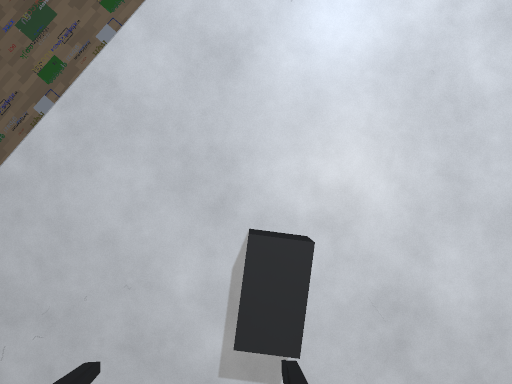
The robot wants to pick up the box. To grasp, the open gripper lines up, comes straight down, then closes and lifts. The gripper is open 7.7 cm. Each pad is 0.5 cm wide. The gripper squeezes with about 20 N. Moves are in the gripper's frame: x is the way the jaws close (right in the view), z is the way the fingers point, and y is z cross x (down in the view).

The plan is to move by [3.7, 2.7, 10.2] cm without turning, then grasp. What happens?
It's held firmly, and lifts cleanly.

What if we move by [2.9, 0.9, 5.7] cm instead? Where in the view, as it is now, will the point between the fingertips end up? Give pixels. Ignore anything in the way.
[258, 332]

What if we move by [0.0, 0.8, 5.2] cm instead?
[207, 334]

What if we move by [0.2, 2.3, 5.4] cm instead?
[211, 360]
